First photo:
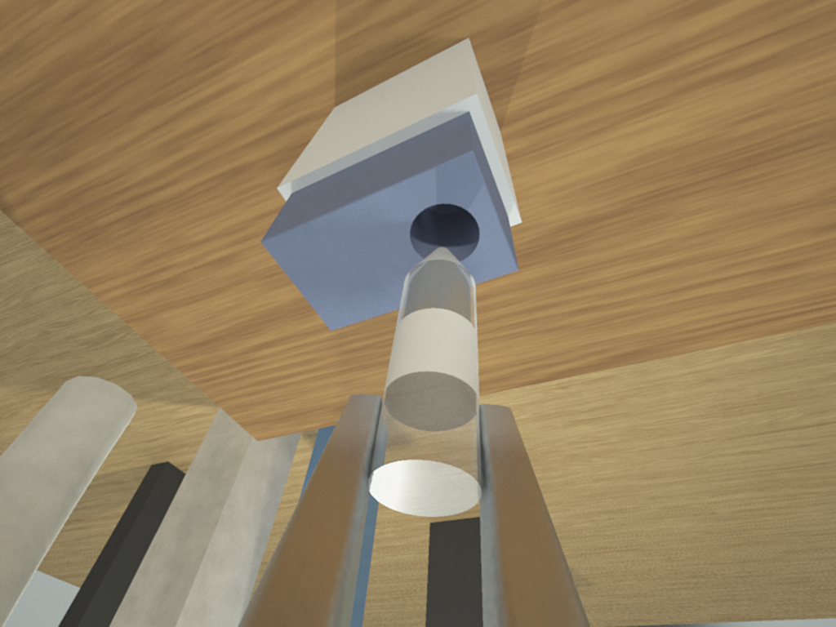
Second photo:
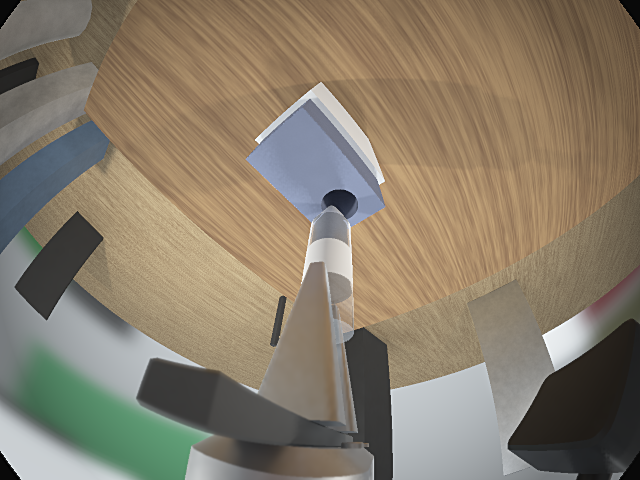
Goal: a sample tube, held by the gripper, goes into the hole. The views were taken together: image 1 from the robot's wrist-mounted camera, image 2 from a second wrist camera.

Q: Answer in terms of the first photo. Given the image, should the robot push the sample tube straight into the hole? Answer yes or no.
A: No. Shift the sample tube 0.6 mm to the right and 4.9 mm nearer to the camera. Then slide it straight in.
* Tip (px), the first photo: (442,254)
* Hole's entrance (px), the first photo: (444,235)
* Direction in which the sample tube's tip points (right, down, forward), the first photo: [0.08, -0.65, 0.75]
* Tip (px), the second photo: (331,209)
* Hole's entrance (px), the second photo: (339,205)
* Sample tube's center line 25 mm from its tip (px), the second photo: (330,235)
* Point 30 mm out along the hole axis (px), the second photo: (339,236)
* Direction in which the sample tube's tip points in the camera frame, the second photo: [0.07, -0.64, 0.77]
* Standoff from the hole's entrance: 3.6 mm
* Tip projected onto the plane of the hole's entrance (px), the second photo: (331,206)
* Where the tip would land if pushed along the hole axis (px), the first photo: (442,248)
